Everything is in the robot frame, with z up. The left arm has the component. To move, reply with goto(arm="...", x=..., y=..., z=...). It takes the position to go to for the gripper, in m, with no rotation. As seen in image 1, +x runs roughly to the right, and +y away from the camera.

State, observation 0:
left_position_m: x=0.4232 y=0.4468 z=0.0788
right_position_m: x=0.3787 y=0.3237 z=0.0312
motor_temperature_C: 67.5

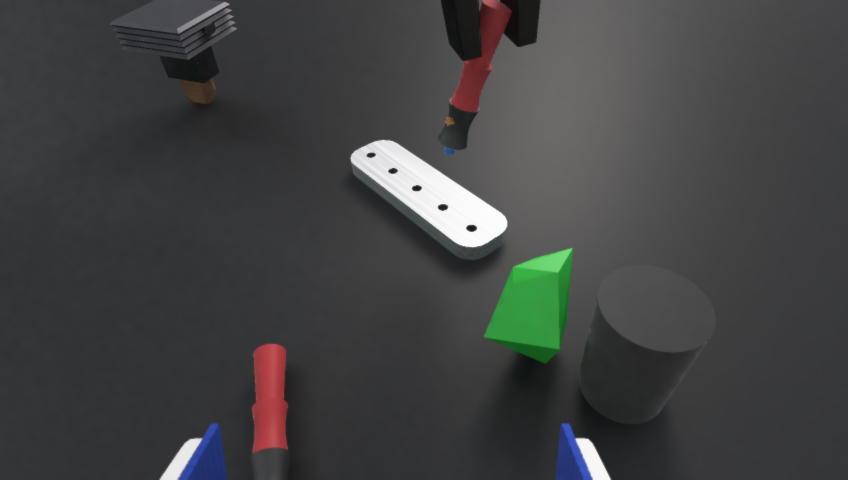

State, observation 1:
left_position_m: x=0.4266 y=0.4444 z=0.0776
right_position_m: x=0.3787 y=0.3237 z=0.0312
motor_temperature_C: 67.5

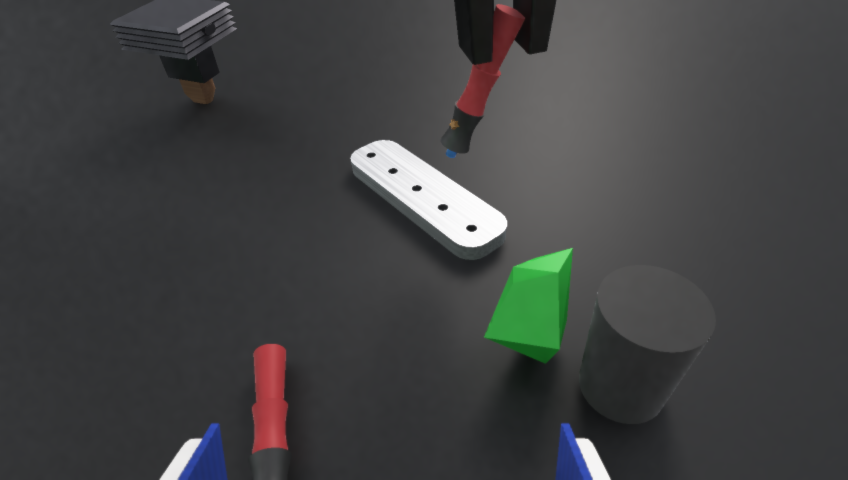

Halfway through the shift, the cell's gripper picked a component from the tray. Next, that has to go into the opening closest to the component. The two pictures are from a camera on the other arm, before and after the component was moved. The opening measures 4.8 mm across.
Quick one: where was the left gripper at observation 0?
x=0.4232 y=0.4468 z=0.0788
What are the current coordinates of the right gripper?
x=0.3787 y=0.3237 z=0.0312
